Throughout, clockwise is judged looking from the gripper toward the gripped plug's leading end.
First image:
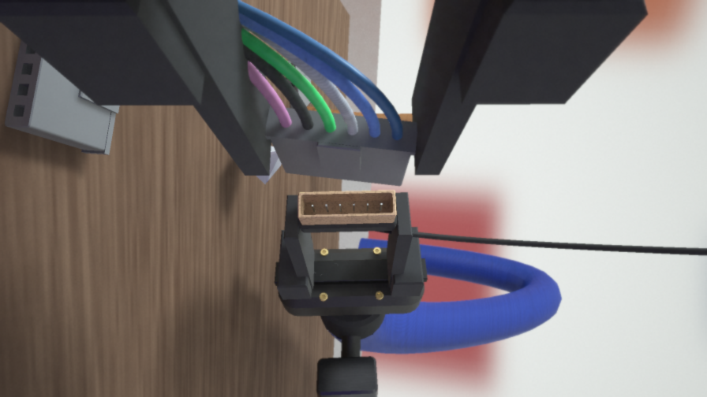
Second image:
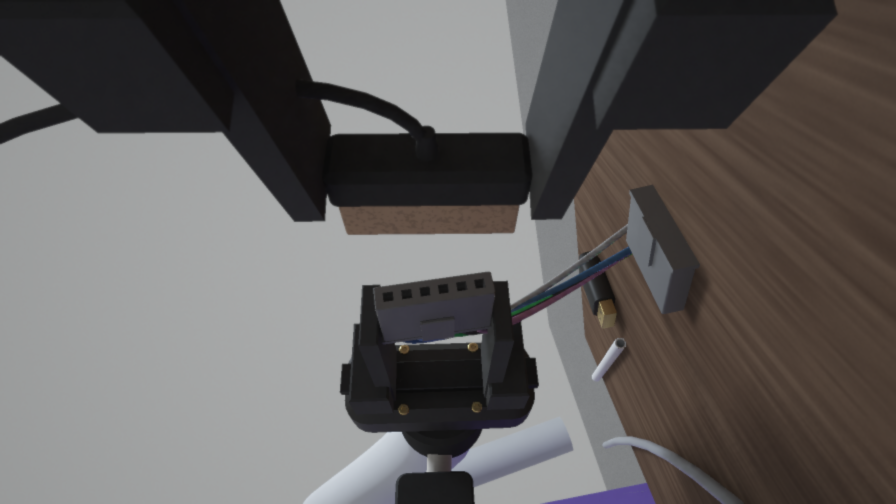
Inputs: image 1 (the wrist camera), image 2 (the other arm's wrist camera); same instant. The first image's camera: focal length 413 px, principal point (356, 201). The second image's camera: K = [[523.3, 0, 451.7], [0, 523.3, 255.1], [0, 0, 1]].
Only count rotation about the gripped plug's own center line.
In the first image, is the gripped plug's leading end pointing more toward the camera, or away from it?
away
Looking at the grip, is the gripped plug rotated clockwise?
yes
